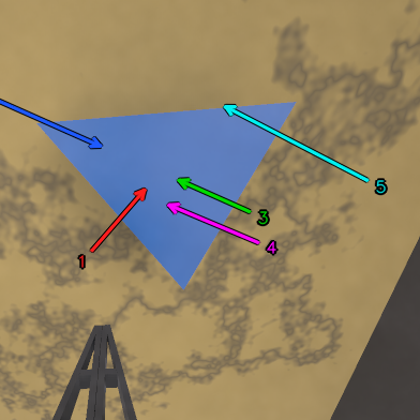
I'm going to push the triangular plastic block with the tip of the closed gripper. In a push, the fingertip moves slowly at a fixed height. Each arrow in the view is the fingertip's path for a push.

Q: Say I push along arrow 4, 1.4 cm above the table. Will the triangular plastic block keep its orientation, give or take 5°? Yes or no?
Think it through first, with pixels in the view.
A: The push goes from (257, 242) to (169, 205).
In the view, it goes mostly left.
The center of mass is at (163, 174).
The push's line passes below the center of mass.
Pushing left, below the center of mass, turns it clockwise.
Answer: No
